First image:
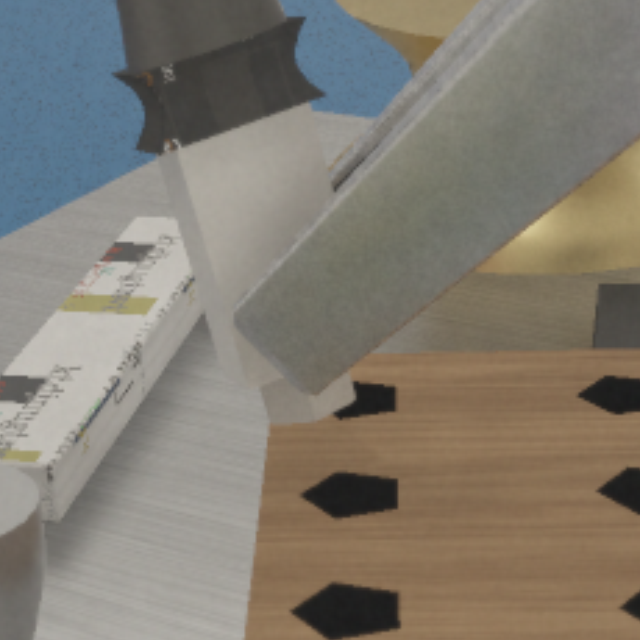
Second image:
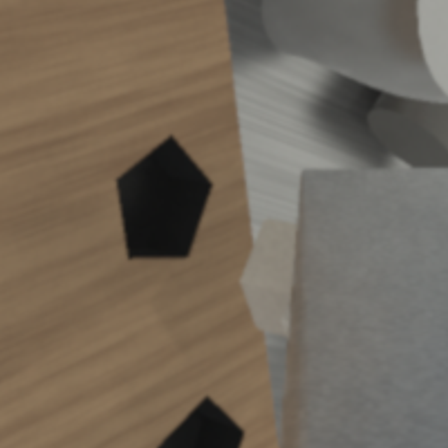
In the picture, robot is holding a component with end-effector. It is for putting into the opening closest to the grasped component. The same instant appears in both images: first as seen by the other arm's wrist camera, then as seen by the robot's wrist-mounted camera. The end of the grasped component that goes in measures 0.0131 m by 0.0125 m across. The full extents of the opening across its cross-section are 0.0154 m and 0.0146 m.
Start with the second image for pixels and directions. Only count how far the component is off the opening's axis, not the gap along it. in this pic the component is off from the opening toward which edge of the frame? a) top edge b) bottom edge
b
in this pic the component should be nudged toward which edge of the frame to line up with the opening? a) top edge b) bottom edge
a
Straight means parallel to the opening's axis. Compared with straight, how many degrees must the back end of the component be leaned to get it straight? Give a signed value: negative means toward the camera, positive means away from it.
-16°
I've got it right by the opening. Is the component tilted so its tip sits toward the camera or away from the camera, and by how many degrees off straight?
Tip toward the camera, 16°
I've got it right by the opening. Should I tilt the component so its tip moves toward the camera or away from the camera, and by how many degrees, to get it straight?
Tip away from the camera, 16°
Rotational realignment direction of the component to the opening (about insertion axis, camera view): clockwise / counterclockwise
clockwise
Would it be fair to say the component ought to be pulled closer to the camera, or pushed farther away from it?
pulled
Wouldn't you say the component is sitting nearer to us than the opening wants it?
No
